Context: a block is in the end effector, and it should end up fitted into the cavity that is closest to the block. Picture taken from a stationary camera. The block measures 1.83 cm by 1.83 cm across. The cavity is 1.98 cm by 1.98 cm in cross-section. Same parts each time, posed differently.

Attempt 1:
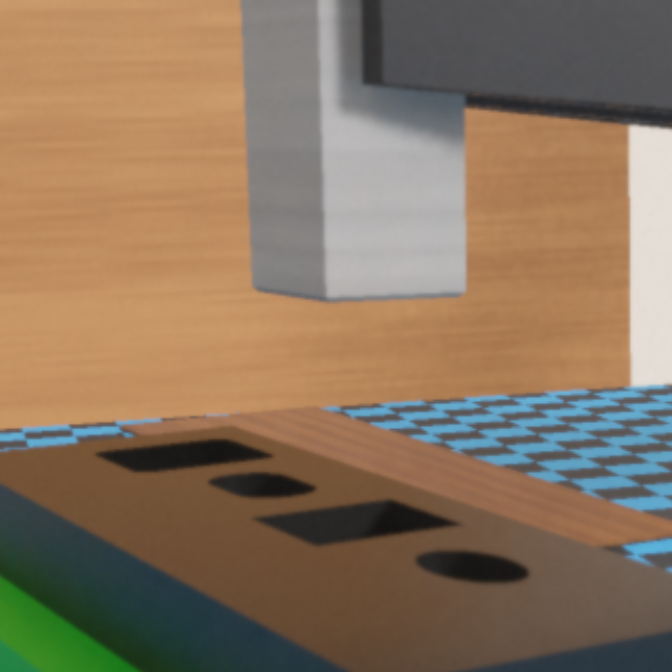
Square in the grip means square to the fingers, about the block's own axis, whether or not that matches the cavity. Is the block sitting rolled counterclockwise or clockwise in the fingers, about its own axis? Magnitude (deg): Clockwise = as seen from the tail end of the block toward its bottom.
Counterclockwise, 3.7°
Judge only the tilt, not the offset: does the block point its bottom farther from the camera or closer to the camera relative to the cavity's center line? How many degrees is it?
Closer, 0.7°
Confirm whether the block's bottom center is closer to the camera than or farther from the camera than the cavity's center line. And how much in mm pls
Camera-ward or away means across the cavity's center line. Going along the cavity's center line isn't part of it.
Closer, 2.4 mm
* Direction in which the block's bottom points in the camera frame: [-0.01, 0.95, 0.31]

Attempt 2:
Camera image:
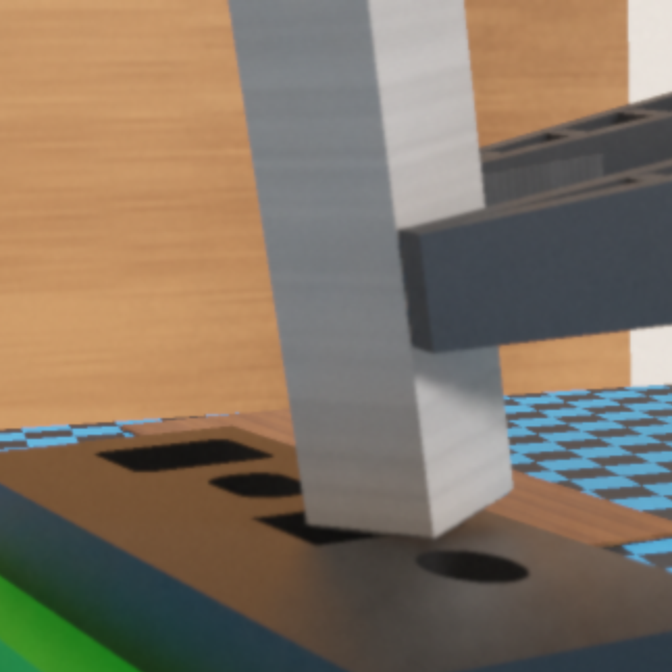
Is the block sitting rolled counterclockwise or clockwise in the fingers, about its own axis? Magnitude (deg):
Counterclockwise, 28.8°
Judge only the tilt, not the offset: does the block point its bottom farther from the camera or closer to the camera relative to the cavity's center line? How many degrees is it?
Farther, 6.0°
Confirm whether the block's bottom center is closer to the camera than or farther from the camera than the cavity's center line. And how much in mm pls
Closer, 1.1 mm
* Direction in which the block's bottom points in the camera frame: [0.09, 0.90, 0.43]
